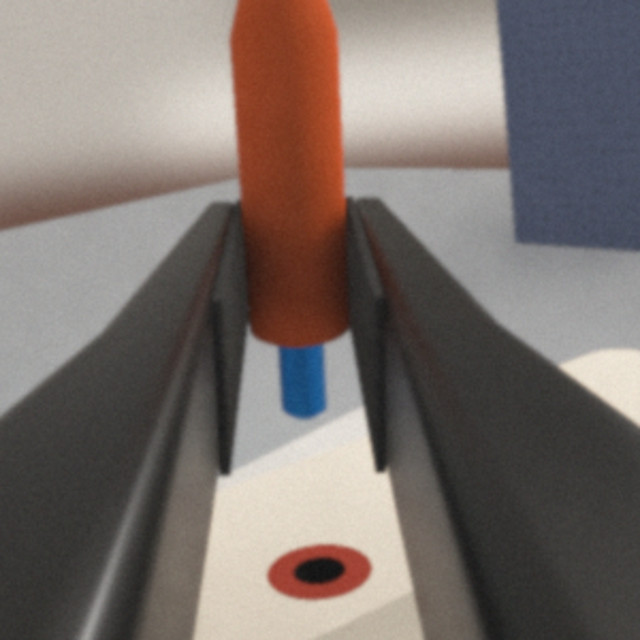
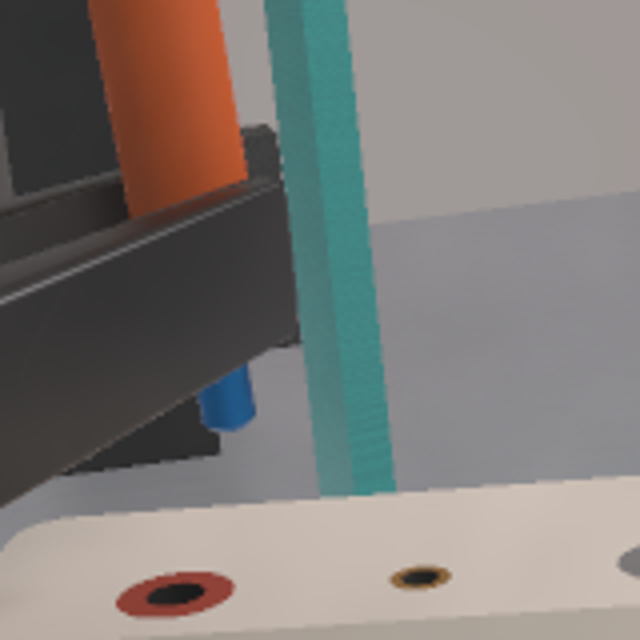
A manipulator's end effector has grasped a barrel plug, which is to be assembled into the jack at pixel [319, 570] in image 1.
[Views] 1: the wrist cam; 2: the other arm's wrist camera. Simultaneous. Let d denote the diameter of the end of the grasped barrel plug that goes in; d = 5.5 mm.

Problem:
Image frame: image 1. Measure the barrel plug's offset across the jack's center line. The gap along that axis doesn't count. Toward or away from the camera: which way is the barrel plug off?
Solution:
Away from the camera
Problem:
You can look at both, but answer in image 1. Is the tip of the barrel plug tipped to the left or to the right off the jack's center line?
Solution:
Left
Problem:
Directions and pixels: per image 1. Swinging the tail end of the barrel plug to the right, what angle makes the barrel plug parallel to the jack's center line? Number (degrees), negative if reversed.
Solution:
-3
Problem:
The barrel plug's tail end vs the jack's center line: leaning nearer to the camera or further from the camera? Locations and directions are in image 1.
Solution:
Nearer
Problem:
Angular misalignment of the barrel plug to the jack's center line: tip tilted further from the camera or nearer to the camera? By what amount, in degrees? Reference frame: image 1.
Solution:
8° further
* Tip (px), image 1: [304, 412]
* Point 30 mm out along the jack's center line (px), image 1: [290, 305]
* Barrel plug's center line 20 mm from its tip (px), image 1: [295, 252]
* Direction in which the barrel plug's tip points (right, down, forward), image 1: [0.06, 0.97, 0.24]
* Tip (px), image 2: [231, 424]
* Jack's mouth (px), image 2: [175, 594]
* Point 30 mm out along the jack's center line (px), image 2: [135, 293]
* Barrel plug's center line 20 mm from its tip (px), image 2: [196, 235]
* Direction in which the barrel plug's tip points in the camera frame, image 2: [0.15, 0.93, 0.33]
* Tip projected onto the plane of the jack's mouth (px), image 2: [247, 557]
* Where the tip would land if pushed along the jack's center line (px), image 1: [316, 525]
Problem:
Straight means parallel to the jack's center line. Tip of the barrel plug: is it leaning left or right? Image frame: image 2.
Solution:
Right.
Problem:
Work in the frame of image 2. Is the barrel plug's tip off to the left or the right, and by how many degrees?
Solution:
The right, 3°
